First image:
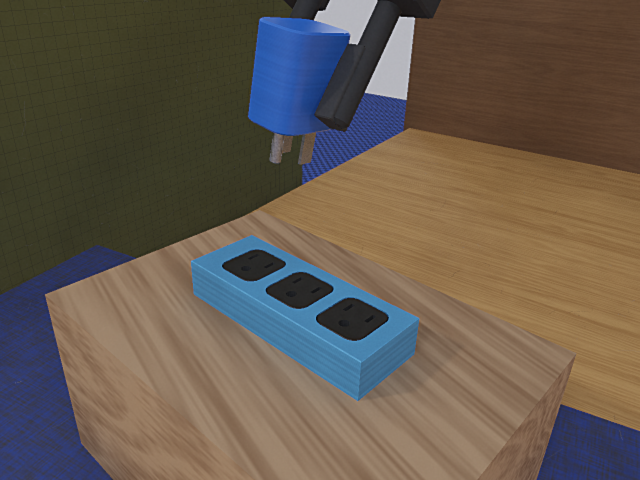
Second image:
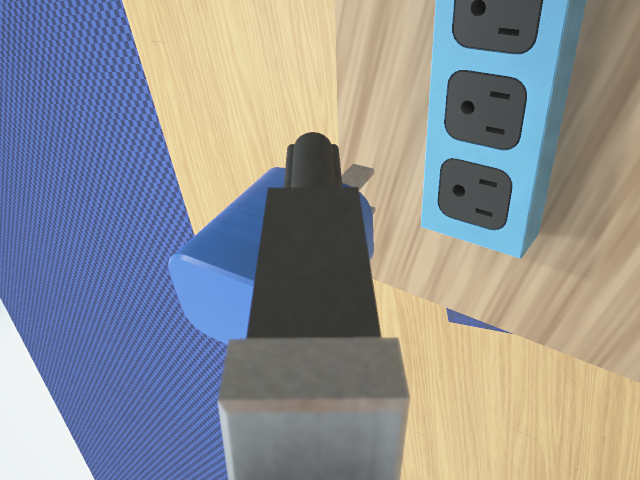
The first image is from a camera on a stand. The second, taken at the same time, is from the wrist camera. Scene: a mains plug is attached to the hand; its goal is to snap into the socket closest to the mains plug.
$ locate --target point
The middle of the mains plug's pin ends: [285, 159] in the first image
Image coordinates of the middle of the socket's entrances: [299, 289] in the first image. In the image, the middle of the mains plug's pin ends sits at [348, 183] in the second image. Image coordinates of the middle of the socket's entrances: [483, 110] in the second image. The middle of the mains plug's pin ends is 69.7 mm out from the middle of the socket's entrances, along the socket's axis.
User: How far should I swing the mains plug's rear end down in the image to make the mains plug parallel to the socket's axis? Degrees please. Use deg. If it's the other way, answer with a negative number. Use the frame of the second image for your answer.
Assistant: -6.6

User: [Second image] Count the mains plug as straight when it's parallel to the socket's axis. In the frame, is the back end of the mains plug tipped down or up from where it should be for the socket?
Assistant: down

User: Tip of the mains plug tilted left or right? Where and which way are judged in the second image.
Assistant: Left

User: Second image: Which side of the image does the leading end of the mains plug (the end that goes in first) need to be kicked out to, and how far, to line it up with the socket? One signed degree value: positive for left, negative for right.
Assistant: -5.2°

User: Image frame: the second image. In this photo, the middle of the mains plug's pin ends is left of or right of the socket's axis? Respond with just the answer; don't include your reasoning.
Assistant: left

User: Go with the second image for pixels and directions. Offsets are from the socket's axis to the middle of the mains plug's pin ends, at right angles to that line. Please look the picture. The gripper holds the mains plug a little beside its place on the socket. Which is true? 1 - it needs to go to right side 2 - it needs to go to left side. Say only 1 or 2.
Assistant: 1
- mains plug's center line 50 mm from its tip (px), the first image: [304, 36]
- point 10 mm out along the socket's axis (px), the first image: [300, 271]
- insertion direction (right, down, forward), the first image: [-0.03, 0.88, 0.47]
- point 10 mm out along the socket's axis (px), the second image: [471, 119]
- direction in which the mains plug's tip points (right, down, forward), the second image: [0.50, -0.58, 0.64]
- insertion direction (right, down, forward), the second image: [0.58, -0.46, 0.67]
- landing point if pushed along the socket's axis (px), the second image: [456, 106]
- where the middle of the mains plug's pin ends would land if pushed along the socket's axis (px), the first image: [285, 297]
